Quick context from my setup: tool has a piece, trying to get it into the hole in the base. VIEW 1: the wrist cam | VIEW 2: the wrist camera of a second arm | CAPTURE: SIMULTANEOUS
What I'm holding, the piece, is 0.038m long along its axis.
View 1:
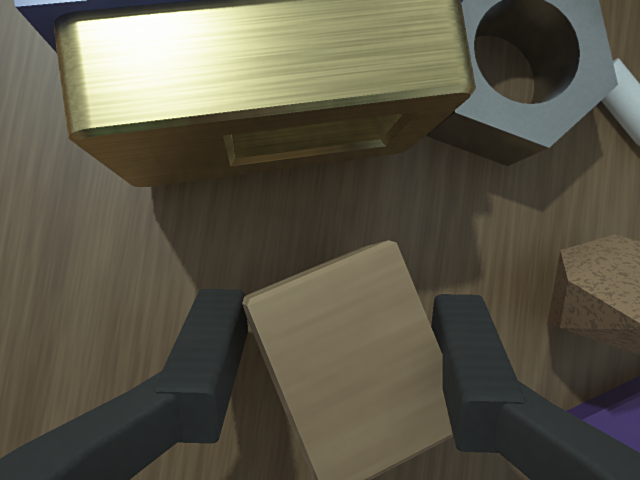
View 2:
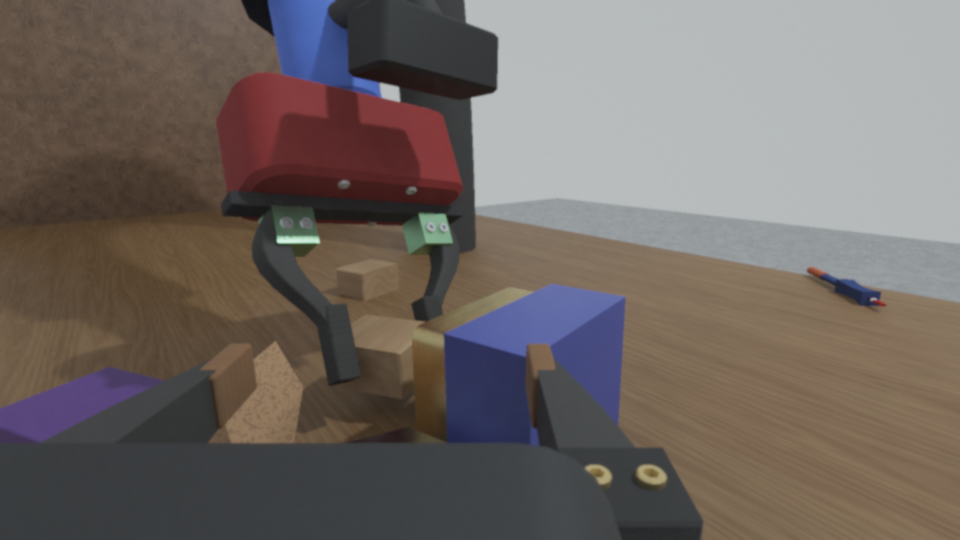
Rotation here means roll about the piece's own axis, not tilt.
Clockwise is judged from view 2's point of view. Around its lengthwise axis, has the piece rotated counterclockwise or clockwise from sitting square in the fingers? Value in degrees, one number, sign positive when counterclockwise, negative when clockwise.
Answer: 15
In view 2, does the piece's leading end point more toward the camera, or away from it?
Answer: toward
